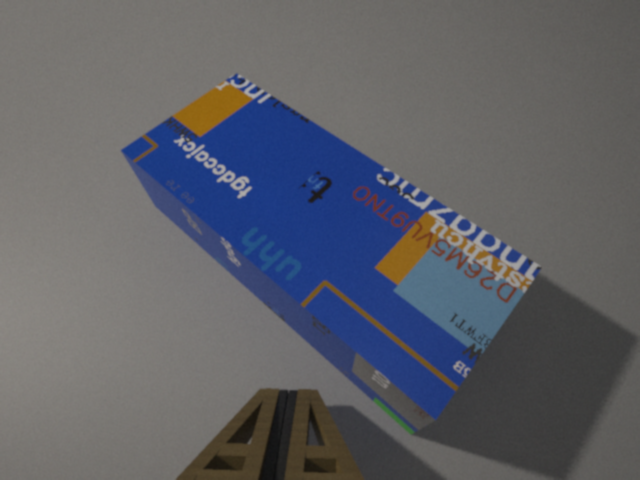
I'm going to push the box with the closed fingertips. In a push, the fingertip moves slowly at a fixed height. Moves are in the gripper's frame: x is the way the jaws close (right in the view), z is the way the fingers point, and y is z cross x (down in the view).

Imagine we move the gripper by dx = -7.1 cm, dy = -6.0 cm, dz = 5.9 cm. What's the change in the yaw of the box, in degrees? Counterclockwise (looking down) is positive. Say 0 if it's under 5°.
0
